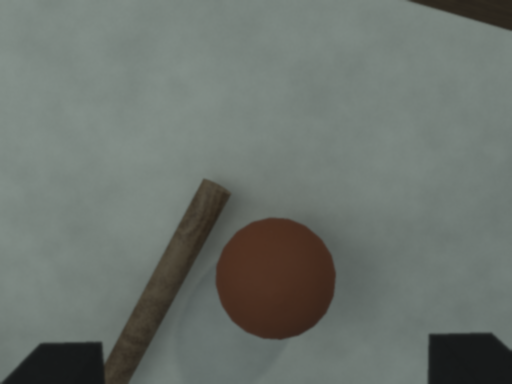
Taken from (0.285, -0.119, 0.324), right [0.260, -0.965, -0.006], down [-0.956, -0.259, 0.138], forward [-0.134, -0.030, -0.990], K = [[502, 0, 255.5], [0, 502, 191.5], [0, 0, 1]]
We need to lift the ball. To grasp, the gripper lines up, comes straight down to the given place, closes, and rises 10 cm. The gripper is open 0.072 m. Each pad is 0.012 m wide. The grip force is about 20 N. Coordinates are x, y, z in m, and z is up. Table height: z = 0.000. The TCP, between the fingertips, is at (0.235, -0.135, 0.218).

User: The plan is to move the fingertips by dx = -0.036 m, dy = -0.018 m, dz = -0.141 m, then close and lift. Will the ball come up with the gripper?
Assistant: No

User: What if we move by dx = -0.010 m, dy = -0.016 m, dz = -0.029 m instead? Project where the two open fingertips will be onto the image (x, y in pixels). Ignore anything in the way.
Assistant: (181, 363) and (434, 357)

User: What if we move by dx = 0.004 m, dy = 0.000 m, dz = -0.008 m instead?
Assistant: (118, 334) and (420, 327)
